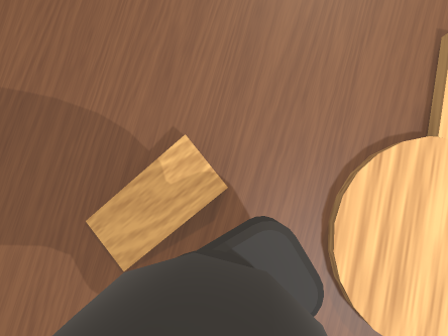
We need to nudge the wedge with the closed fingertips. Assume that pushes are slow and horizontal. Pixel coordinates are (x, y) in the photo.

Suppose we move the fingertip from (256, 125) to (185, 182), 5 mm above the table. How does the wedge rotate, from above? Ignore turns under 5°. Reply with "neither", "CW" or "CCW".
neither
